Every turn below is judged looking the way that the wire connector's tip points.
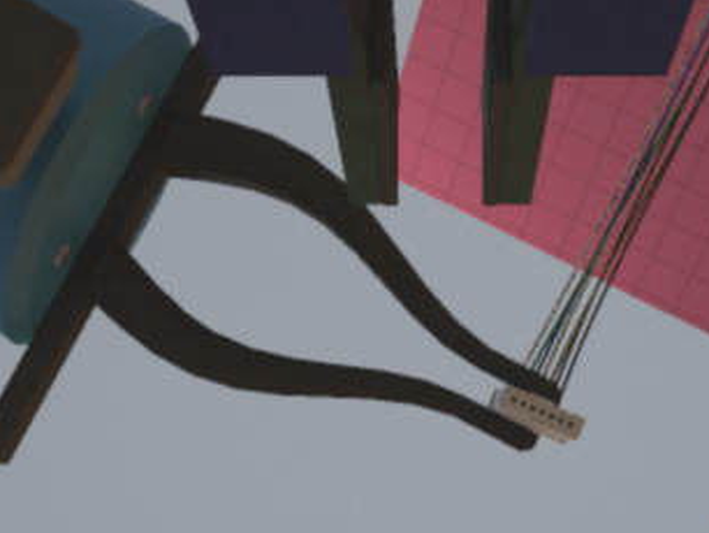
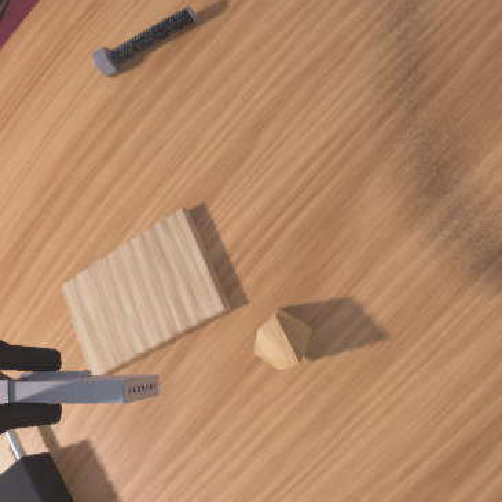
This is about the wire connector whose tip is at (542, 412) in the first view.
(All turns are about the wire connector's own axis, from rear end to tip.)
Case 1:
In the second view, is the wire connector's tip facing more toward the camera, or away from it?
toward
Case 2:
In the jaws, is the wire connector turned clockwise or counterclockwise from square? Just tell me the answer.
clockwise
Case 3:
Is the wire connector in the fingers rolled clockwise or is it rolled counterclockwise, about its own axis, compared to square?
clockwise
